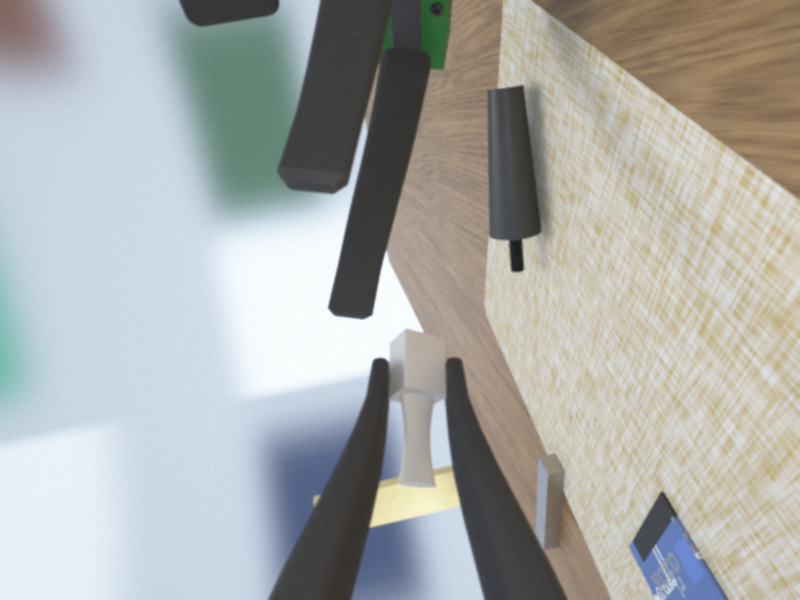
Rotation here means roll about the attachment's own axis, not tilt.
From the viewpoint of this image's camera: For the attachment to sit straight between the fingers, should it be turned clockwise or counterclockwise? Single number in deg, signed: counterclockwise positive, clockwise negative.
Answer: 29
